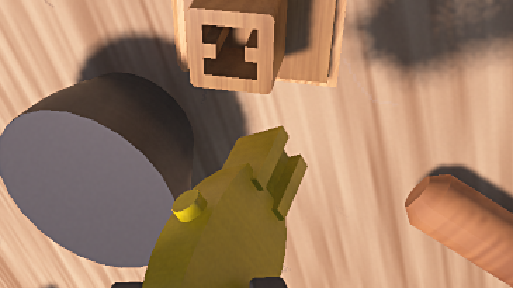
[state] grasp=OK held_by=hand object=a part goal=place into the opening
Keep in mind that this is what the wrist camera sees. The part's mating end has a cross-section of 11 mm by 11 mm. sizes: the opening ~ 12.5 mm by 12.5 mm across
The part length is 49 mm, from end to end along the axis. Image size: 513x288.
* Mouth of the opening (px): (230, 52)
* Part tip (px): (273, 150)
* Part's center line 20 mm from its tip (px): (240, 219)
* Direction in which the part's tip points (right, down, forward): [0.39, -0.74, 0.55]
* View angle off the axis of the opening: 33 deg
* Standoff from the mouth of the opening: 21.3 mm
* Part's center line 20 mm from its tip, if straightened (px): (252, 215)
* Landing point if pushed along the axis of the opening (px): (292, 93)
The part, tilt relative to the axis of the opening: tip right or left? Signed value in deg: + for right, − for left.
5
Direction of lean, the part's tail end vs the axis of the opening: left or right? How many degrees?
5 deg left
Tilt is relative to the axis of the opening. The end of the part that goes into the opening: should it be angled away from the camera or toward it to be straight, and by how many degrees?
Away from the camera, 7°
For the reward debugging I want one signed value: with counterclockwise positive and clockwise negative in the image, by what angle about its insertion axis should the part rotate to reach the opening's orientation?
-31°
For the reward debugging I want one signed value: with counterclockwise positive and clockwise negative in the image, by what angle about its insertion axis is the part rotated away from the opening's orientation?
31°
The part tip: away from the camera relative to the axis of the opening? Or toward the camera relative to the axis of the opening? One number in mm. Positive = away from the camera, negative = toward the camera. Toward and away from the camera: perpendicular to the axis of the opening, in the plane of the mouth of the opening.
4.0
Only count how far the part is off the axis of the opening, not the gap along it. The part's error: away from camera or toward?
Away from the camera.
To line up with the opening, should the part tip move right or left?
Left
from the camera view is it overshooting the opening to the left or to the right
to the right
